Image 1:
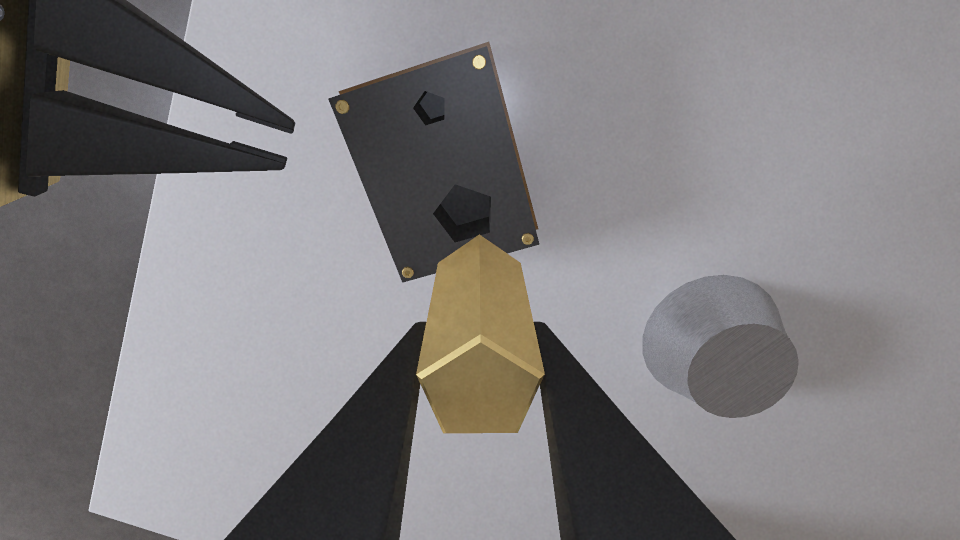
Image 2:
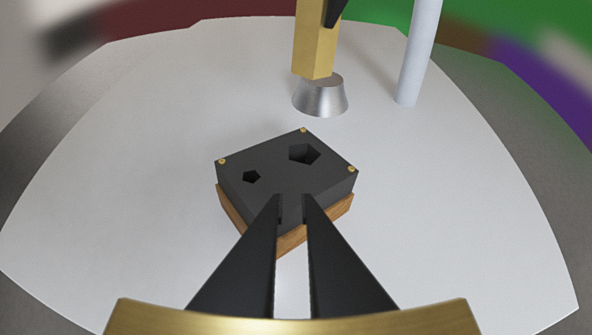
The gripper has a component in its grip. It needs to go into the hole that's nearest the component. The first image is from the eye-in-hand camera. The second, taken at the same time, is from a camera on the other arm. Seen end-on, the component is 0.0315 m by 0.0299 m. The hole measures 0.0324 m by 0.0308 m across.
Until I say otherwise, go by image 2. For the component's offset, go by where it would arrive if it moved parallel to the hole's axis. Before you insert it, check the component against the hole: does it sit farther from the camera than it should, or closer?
Farther

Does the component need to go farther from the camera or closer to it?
Closer to the camera, by 6.9 mm.

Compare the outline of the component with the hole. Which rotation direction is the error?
Clockwise

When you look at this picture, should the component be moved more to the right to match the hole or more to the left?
right
